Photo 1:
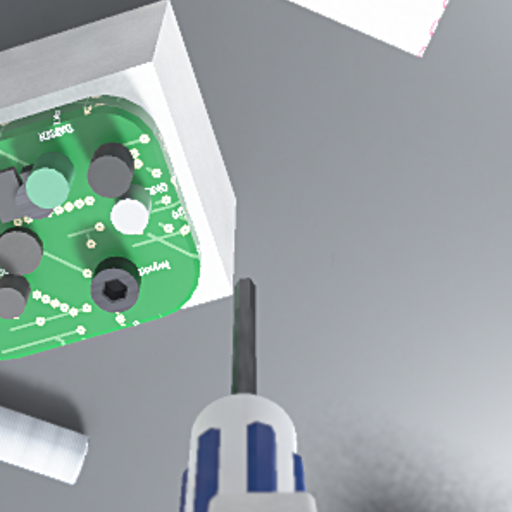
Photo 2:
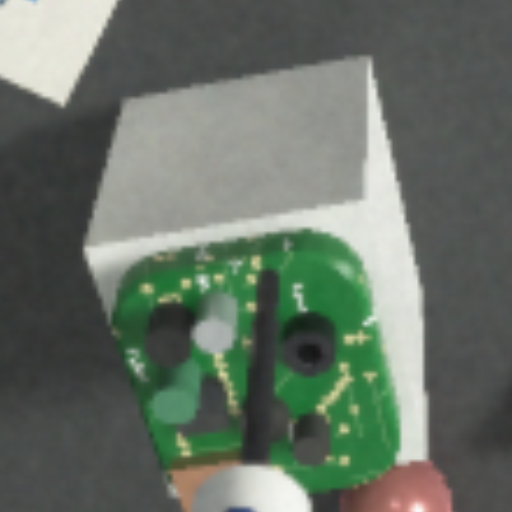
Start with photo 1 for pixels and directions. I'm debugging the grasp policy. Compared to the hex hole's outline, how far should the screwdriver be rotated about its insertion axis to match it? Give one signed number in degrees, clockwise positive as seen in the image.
-15.1°
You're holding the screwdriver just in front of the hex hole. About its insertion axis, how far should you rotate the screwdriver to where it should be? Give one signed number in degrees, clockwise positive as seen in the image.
-15.1°
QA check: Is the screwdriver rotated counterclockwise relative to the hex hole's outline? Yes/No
No
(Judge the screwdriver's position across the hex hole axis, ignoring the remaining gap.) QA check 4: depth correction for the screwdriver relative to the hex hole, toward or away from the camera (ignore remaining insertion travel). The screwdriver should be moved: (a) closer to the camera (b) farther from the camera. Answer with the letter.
b
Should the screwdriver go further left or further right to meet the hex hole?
left
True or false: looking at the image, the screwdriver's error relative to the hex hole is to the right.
True
